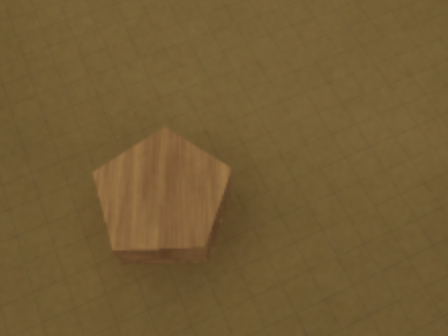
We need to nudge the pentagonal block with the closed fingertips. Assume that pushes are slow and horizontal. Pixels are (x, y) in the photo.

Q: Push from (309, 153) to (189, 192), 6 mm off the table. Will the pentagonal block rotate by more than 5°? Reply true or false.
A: false
